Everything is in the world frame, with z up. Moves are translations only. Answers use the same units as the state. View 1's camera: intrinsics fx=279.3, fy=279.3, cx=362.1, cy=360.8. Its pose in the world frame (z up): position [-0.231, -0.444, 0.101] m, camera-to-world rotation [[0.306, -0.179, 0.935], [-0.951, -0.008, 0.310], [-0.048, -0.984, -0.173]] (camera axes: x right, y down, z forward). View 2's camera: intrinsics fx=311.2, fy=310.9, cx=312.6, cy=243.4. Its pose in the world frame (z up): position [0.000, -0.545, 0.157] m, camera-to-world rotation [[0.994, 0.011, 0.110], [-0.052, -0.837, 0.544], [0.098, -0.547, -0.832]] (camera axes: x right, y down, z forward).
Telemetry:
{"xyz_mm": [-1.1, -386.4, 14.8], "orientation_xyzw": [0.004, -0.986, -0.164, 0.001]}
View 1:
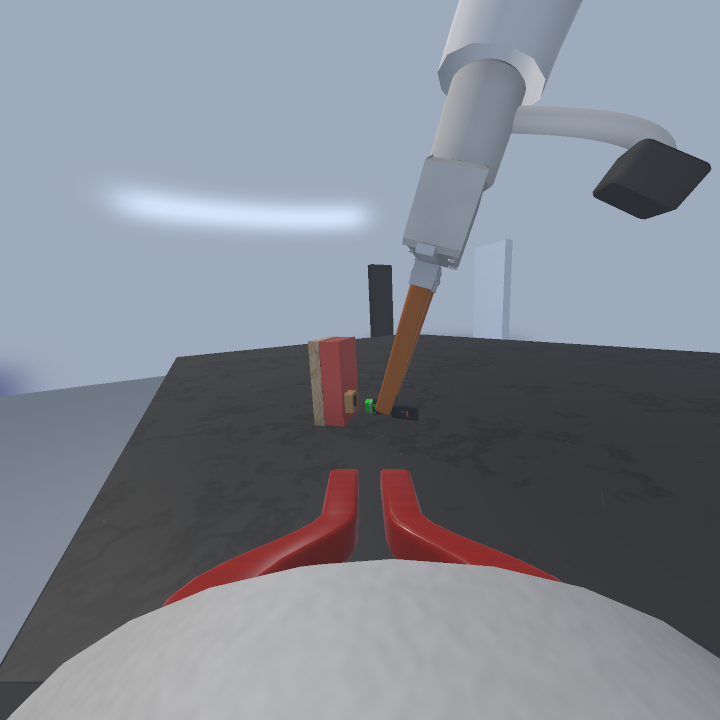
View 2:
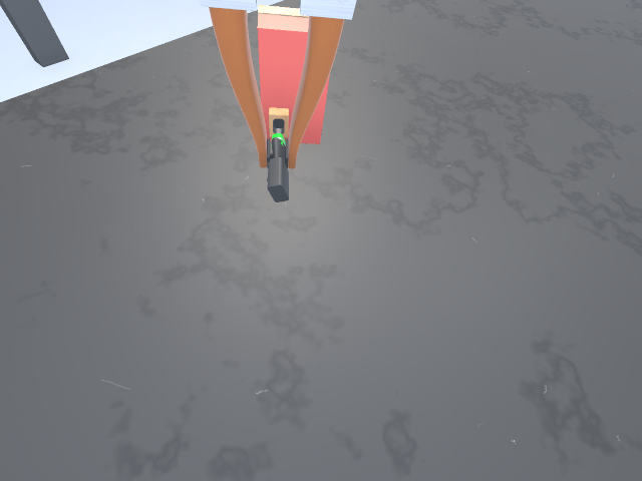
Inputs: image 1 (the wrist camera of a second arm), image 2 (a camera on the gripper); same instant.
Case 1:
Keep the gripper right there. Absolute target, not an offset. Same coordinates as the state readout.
[-1.1, -386.4, 14.8]
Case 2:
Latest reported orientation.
[0.004, -0.986, -0.164, 0.001]
